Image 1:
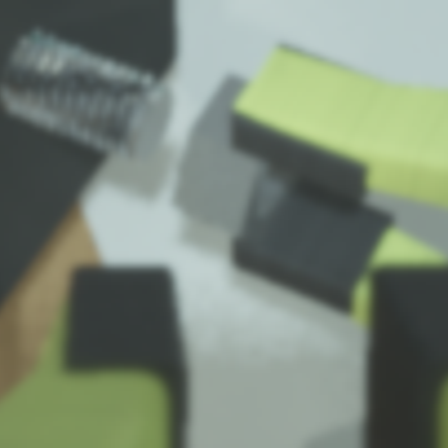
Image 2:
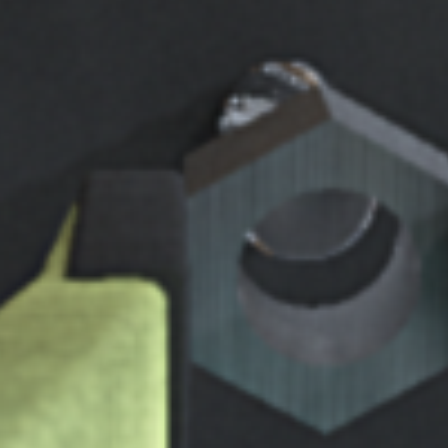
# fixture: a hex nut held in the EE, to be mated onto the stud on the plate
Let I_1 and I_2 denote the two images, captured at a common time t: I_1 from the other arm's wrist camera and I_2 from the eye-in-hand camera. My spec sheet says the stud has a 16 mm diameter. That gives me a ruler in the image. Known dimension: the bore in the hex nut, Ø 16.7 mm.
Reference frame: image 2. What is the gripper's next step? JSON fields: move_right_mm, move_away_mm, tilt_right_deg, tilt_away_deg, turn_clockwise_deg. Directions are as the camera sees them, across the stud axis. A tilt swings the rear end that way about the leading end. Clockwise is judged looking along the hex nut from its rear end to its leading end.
{"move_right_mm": 0.0, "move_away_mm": -0.2, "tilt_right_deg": 0, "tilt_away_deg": 0, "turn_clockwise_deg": 0}

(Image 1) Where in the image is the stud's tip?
(155, 125)

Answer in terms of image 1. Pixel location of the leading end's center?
(208, 145)

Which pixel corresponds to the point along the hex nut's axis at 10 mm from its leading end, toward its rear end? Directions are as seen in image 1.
(259, 166)

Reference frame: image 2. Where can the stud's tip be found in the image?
(304, 192)

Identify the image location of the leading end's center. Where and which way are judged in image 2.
(314, 227)

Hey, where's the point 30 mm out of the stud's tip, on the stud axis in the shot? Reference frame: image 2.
(336, 300)

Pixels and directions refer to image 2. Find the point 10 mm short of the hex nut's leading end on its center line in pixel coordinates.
(325, 263)

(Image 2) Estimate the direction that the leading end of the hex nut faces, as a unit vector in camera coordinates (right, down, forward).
[-0.05, -0.15, 0.99]

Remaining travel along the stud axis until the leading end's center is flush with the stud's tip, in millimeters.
10.7 mm

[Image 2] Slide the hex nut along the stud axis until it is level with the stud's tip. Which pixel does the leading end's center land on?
(304, 194)

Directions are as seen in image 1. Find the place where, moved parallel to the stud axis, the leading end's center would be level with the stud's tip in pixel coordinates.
(156, 124)
